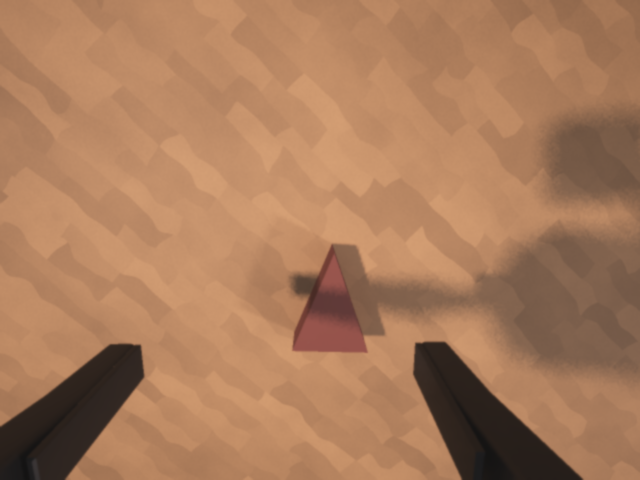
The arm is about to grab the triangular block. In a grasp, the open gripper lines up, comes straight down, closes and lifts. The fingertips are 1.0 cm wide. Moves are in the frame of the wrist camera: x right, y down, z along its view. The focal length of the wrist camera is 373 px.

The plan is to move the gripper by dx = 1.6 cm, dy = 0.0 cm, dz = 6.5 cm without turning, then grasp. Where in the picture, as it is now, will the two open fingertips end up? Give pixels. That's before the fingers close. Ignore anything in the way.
(245, 315) and (413, 314)

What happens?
It's held firmly, and lifts cleanly.

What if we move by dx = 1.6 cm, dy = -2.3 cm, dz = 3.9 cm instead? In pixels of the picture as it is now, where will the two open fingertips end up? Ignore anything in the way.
(232, 269) and (430, 269)

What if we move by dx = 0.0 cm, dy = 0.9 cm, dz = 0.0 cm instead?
(143, 392) and (413, 390)

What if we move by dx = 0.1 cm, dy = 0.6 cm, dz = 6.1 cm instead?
(211, 330) and (382, 329)

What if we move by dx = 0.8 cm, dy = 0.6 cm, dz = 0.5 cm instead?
(177, 375) and (435, 373)

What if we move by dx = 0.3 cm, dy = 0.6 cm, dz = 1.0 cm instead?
(169, 368) and (415, 366)

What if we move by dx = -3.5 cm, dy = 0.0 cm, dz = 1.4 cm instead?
(57, 345) and (296, 344)

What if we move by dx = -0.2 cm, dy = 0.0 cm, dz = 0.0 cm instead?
(135, 359) and (404, 357)
